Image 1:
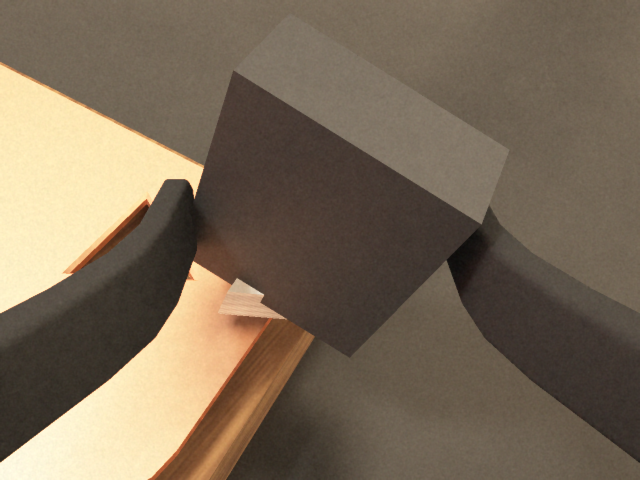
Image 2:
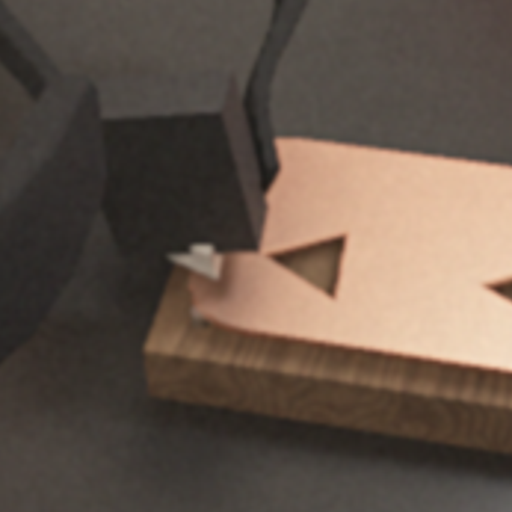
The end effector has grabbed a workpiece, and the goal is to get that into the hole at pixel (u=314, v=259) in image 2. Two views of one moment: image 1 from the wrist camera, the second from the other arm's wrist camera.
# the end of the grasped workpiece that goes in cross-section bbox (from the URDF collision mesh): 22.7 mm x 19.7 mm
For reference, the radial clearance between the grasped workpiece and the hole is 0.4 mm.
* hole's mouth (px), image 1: (137, 246)
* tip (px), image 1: (274, 289)
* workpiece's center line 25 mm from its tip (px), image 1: (315, 220)
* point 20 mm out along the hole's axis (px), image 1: (129, 179)
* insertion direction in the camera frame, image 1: [-0.16, 0.61, 0.77]
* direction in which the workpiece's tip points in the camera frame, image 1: [-0.33, 0.52, 0.78]
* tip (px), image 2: (201, 250)
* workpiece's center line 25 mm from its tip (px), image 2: (178, 179)
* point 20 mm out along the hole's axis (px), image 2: (317, 205)
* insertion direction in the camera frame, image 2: [-0.04, 0.74, 0.67]
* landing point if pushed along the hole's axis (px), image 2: (201, 256)
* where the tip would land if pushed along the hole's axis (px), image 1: (272, 296)
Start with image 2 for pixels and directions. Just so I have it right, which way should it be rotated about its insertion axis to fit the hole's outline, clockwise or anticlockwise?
Clockwise
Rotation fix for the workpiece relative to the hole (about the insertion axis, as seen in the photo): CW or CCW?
CW
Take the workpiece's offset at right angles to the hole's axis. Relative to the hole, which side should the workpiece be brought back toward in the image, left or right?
Right
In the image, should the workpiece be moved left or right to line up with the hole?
Right
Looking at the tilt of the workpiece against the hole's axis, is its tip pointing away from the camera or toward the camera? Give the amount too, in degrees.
toward, 1 degree
